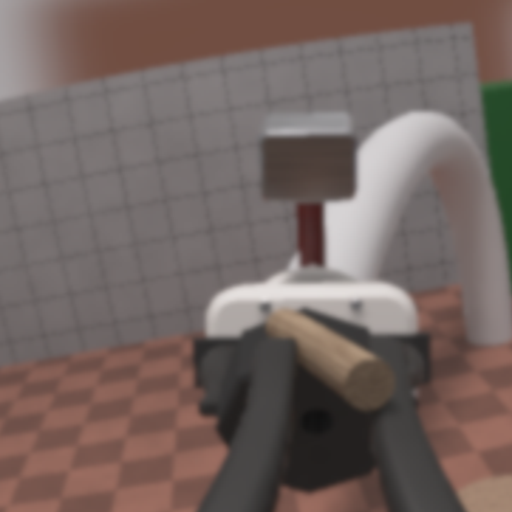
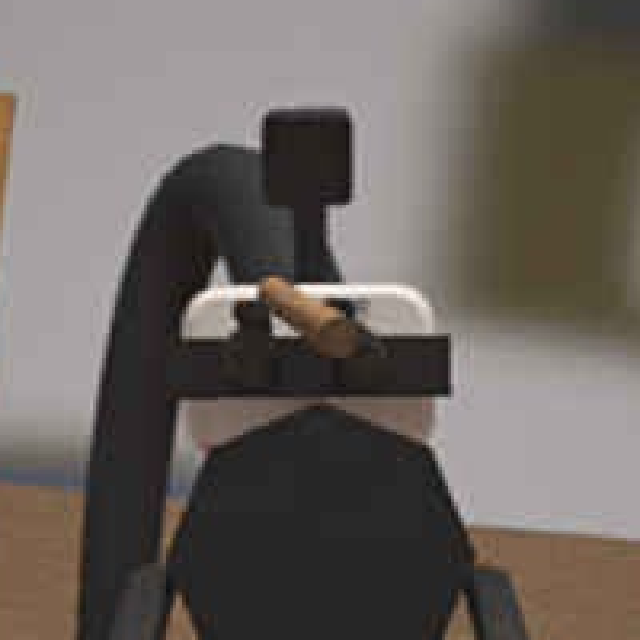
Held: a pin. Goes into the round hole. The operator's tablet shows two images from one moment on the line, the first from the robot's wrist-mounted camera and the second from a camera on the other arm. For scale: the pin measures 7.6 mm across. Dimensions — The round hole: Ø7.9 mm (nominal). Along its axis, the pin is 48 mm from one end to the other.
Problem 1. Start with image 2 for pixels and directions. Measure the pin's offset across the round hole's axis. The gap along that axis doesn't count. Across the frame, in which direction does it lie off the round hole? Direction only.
right

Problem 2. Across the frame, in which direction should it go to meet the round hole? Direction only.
left

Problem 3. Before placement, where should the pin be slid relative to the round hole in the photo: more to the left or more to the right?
It should be slid more to the left.

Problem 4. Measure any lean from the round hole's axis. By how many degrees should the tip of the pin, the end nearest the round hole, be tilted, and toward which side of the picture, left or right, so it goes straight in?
16° to the left

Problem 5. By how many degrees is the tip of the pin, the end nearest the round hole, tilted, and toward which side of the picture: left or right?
16° to the right

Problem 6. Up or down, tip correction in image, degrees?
Up 21°

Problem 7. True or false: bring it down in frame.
True
